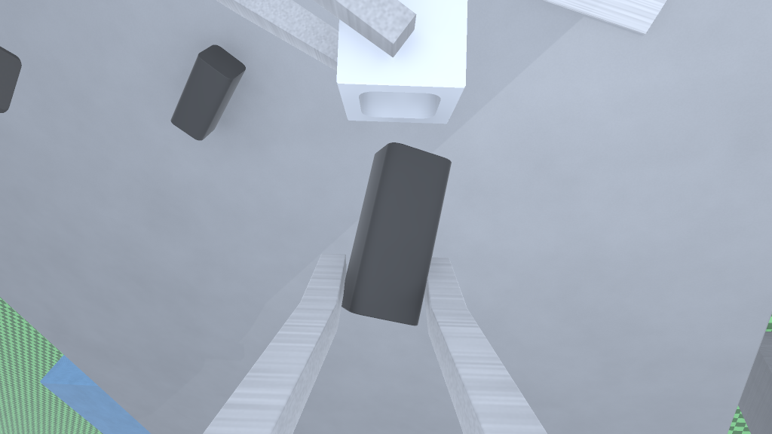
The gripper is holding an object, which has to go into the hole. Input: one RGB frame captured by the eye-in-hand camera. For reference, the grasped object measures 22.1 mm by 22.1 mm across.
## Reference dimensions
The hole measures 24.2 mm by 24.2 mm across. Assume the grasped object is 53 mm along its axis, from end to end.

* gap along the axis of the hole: 13.8 mm
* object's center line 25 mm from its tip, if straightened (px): (409, 232)
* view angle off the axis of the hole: 71.5°
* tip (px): (411, 158)
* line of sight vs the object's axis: 73.3°
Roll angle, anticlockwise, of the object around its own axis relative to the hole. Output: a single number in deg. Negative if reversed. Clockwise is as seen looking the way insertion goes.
-17.4
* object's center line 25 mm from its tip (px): (395, 230)
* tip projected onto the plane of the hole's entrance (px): (413, 117)
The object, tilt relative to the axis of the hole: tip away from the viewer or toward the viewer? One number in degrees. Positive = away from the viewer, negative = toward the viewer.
5.0
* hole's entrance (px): (399, 106)
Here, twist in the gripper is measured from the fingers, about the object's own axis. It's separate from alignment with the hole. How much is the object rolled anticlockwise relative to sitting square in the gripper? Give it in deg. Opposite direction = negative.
-17.8
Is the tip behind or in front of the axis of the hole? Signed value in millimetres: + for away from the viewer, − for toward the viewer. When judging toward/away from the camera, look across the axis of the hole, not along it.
11.4
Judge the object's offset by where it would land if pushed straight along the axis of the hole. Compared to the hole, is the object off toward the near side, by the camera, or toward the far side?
Toward the far side, 11.4 mm.
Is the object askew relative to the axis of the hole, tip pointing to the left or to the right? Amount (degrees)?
10.5° right
